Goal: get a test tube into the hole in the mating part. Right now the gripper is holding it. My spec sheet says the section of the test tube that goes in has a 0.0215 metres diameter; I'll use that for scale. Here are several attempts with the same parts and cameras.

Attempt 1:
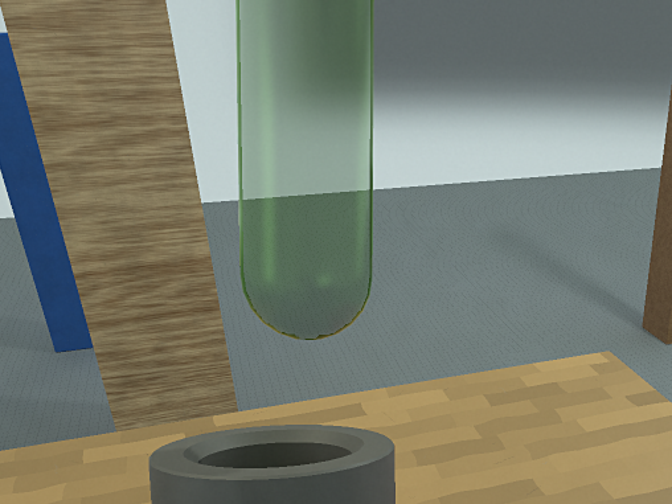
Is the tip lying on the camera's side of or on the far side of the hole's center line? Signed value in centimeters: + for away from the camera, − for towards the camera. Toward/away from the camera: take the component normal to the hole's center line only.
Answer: 0.19
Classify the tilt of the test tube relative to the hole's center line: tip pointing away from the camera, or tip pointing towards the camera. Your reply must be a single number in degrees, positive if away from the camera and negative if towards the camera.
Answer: -2
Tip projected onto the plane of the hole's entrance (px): [311, 442]
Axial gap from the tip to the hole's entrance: 1.79 cm

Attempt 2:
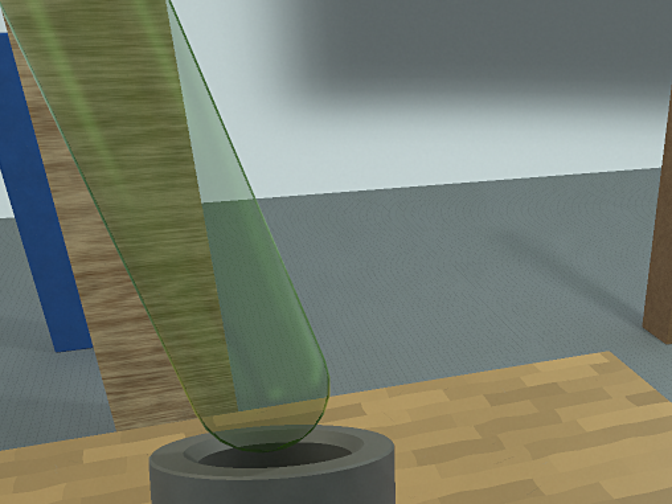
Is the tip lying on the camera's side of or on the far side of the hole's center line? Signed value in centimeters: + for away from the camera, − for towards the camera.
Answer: -0.59
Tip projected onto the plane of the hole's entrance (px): [288, 453]
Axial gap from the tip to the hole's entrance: 0.15 cm

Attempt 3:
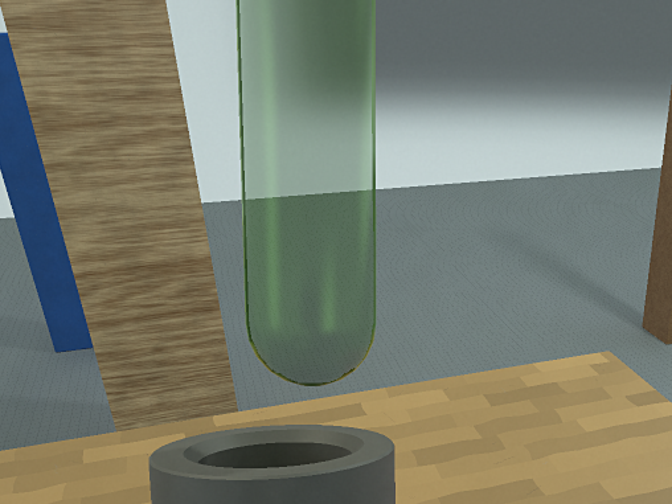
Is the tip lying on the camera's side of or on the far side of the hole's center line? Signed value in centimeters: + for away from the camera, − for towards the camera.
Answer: 0.25
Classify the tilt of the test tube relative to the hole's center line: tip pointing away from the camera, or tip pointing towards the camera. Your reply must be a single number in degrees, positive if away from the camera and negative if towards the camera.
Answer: 1
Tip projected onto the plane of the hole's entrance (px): [315, 441]
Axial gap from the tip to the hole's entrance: 1.00 cm

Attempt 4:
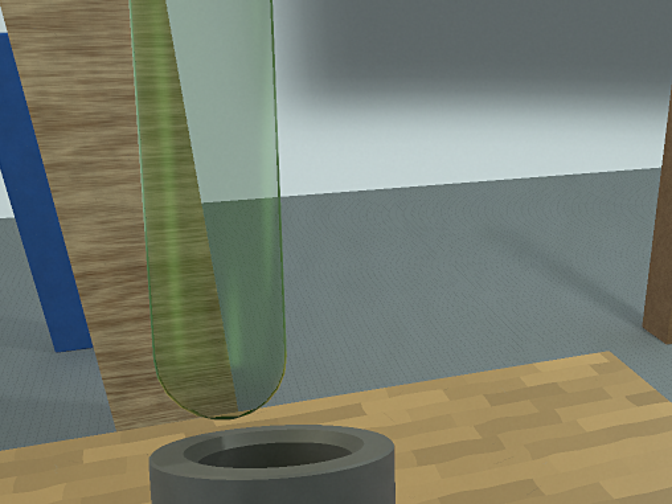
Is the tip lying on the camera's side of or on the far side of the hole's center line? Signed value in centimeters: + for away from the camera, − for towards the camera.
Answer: 0.71
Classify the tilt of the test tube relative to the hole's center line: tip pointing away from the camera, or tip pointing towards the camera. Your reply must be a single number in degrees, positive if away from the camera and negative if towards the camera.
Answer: 0
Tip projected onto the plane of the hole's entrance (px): [226, 441]
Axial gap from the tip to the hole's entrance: 0.41 cm

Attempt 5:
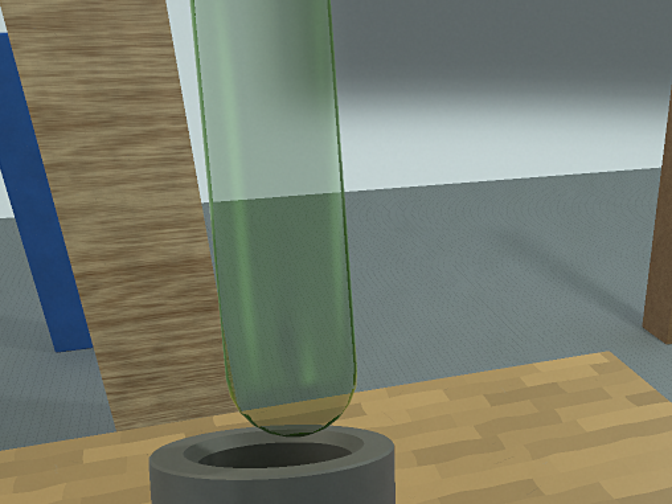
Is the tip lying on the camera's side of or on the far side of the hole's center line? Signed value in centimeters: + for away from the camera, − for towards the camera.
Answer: 0.14
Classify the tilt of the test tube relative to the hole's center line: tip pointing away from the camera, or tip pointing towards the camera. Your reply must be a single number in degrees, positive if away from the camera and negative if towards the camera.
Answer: -2
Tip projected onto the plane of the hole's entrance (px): [298, 443]
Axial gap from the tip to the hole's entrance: 0.15 cm

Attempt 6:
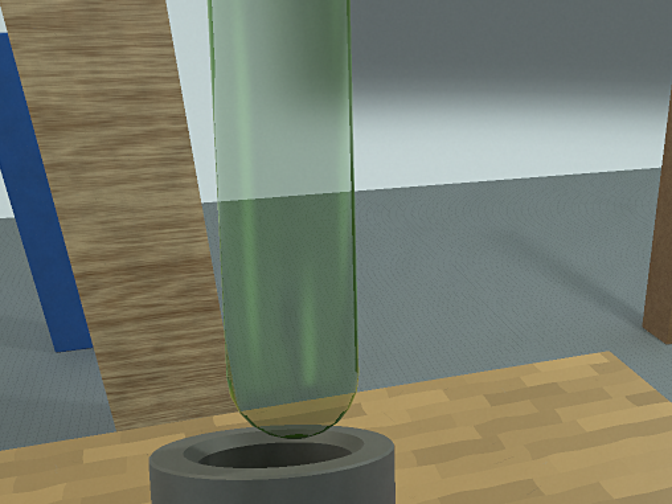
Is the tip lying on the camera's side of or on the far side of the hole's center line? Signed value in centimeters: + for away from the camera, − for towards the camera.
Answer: 0.11
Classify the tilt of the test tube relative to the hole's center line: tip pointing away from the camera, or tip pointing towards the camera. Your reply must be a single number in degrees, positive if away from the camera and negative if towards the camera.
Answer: 0
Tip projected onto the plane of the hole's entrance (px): [296, 444]
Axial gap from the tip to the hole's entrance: 0.13 cm

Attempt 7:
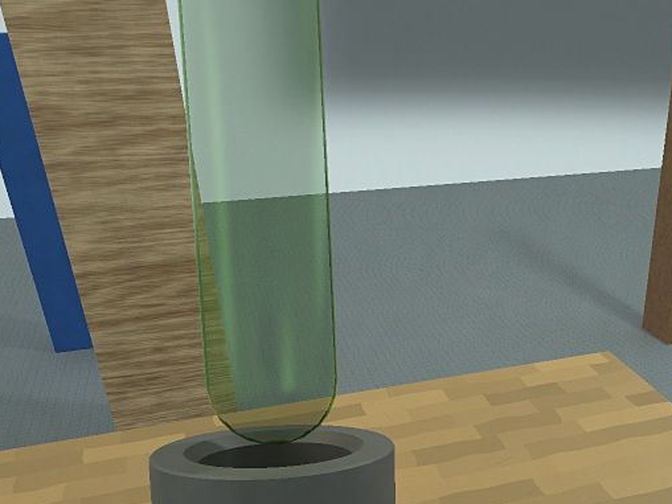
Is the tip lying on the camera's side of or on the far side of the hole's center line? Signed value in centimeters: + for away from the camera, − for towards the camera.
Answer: 0.23
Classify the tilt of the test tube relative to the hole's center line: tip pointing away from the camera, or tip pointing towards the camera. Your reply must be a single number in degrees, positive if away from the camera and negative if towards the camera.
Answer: -1
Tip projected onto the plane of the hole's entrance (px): [277, 443]
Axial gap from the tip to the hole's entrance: 0.02 cm
